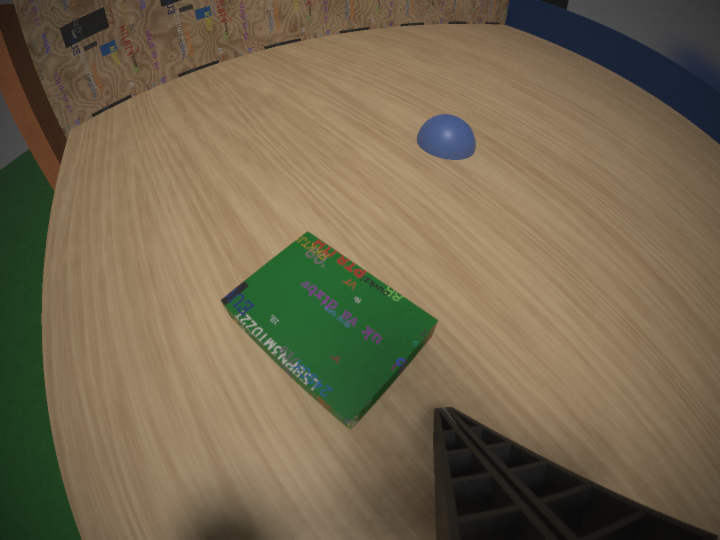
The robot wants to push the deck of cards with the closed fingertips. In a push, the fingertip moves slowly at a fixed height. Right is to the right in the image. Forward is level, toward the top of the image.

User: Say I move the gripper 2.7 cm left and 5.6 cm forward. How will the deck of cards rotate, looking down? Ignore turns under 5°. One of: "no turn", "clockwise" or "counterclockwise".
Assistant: counterclockwise
